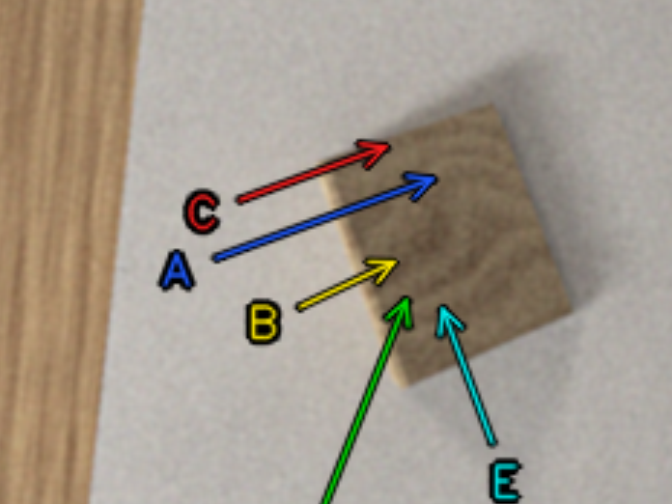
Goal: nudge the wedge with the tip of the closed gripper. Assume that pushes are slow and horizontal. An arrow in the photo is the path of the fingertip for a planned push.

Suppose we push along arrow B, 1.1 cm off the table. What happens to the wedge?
It slides along with almost no turn.
